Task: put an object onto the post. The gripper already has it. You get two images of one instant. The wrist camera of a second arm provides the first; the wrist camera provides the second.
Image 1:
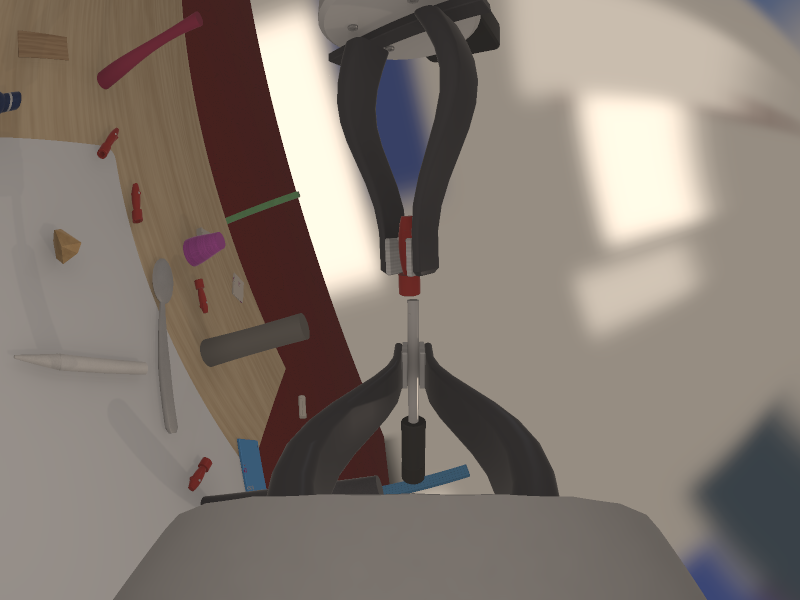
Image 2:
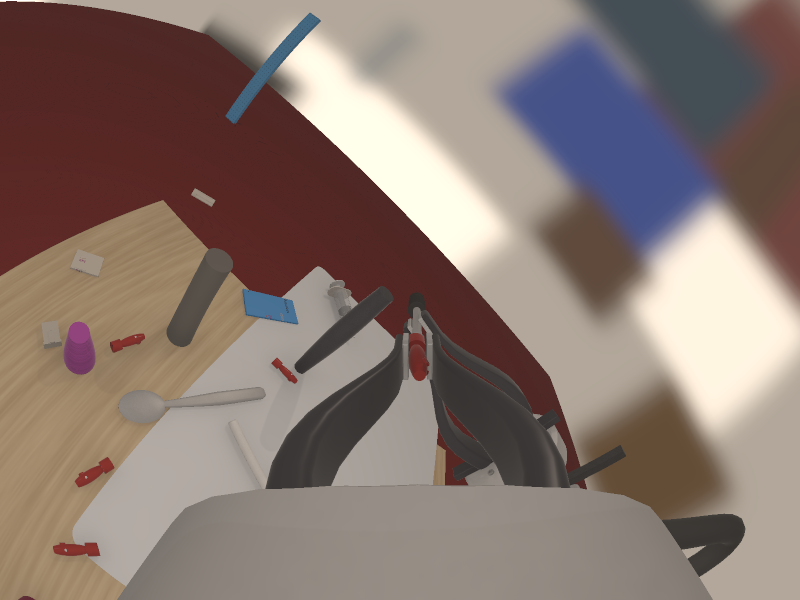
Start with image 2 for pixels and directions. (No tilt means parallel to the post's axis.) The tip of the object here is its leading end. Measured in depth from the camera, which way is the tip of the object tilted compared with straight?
Toward the camera
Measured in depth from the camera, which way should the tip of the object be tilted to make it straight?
Away from the camera
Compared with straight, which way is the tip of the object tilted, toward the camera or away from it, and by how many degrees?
Toward the camera, 7°
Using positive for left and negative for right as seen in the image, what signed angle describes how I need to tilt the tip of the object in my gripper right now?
-3°
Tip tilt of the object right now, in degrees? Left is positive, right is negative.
+3°
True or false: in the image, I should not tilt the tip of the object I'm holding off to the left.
True
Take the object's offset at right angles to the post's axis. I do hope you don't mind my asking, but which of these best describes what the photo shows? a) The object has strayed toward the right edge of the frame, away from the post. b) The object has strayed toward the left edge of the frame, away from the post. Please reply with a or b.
b
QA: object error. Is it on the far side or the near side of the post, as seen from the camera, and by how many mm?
Far side, 1.2 mm
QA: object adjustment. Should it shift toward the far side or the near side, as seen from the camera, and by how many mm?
Near side, 1.2 mm
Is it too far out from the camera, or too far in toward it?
Too far out from the camera, 1.2 mm.
